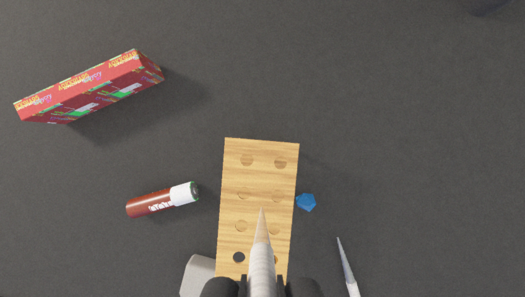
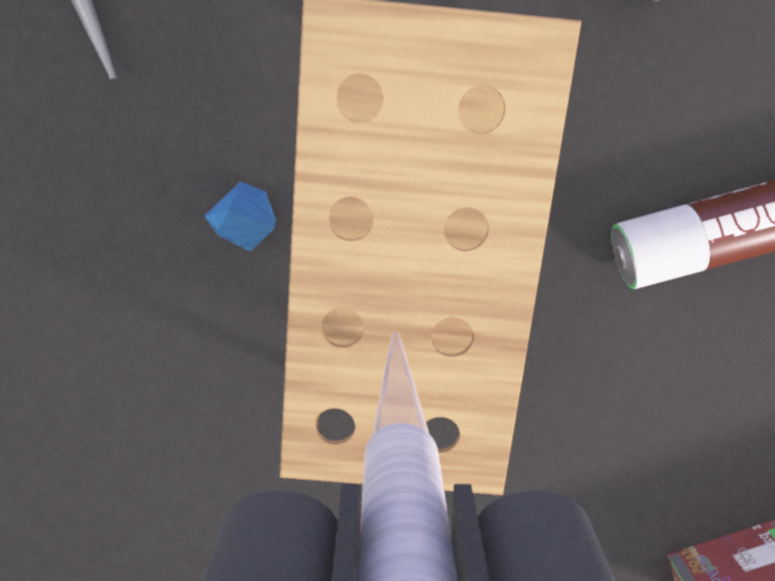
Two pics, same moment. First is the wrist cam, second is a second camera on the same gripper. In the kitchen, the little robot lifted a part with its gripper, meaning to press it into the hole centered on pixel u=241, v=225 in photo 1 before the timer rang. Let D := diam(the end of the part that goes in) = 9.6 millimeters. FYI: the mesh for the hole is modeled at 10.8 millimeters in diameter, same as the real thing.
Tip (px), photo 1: (261, 208)
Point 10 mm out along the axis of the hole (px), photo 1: (240, 231)
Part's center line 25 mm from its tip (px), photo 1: (262, 224)
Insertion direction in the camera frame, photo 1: [0.02, -0.06, 1.00]
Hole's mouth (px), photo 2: (466, 229)
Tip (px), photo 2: (395, 335)
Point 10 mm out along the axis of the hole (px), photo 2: (471, 238)
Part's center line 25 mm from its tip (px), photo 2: (397, 379)
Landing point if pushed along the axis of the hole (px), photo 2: (394, 312)
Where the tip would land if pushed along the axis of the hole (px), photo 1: (261, 201)
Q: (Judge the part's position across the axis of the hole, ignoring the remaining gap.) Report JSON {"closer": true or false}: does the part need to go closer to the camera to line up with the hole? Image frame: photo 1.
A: {"closer": false}
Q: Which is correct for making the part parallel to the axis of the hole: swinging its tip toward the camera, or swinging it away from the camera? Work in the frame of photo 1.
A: Away
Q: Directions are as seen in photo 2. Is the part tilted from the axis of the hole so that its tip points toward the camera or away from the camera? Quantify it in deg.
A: 1.8° away
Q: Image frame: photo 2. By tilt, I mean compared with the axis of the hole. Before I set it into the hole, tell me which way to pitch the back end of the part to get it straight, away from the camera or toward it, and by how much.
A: Away from the camera by 1.8°
